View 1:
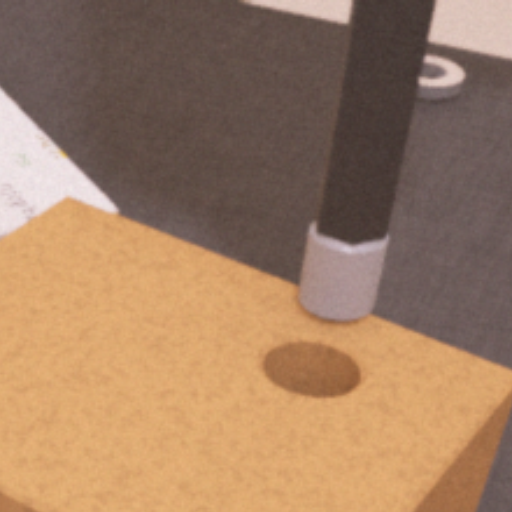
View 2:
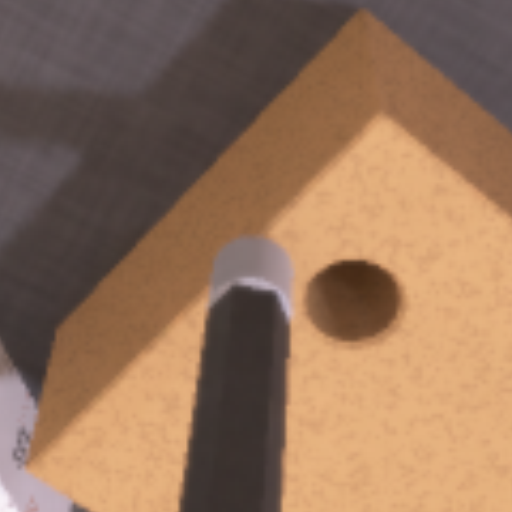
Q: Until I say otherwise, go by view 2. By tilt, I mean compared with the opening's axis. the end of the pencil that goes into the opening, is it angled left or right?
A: right
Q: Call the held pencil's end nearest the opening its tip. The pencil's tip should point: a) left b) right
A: a
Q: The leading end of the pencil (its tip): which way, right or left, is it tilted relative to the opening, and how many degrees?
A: Right, 2°
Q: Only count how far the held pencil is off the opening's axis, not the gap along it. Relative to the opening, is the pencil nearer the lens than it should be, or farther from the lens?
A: Nearer
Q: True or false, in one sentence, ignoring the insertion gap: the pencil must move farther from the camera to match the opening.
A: True, it must move farther from the camera.
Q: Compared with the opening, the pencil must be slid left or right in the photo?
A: Right
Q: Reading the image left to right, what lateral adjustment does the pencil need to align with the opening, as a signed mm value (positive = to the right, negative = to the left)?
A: +13 mm
